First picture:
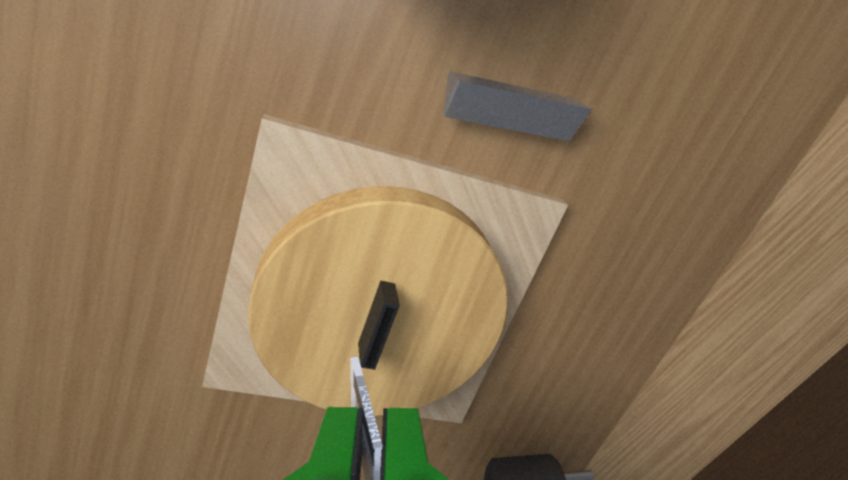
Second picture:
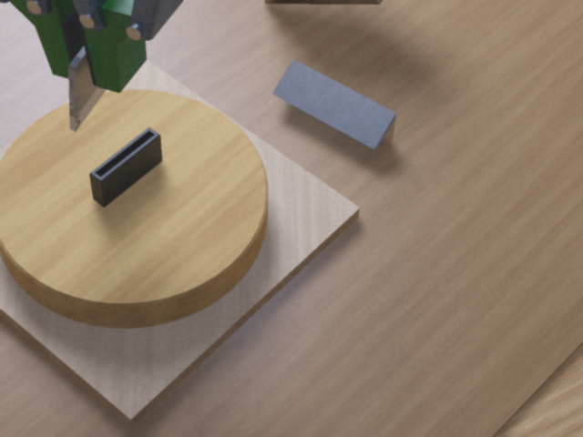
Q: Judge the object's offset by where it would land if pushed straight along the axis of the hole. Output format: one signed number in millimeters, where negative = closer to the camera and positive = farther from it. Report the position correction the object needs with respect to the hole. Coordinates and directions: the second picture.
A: -4

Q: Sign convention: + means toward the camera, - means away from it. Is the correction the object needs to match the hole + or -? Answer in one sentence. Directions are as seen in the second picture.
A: The correction is +.

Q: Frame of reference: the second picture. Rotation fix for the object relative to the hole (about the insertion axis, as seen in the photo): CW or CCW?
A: CW

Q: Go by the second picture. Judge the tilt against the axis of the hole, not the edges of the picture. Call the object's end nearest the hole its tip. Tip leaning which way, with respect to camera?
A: Away from the camera.

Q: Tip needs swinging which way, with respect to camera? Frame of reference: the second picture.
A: Toward the camera.

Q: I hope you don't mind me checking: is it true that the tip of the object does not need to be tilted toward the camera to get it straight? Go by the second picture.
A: No

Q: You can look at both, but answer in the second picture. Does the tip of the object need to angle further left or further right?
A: Further right

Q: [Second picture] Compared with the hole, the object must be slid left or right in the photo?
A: Right

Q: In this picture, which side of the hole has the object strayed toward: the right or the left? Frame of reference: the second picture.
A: It has strayed toward the left.
